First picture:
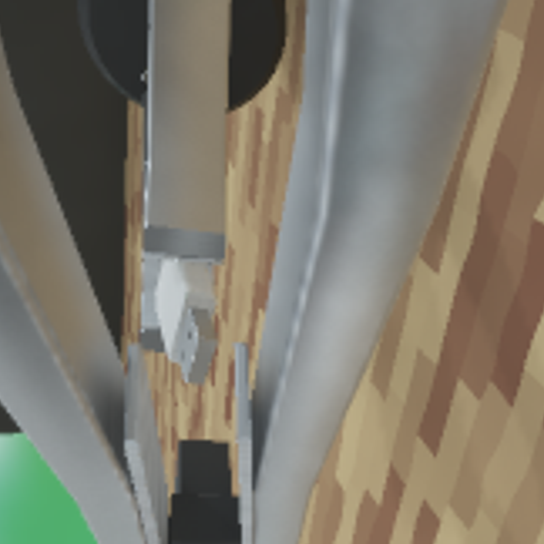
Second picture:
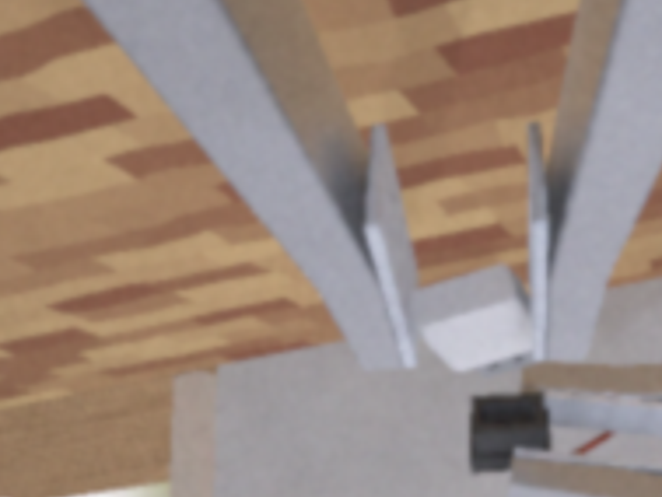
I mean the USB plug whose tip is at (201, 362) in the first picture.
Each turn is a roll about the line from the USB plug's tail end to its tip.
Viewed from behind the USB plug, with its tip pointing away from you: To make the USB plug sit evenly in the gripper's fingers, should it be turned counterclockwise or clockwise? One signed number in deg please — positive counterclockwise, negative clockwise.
-11.5
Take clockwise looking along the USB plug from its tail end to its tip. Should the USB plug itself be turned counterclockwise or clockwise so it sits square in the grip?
Clockwise
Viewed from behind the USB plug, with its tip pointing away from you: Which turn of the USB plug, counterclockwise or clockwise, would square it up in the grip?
Clockwise
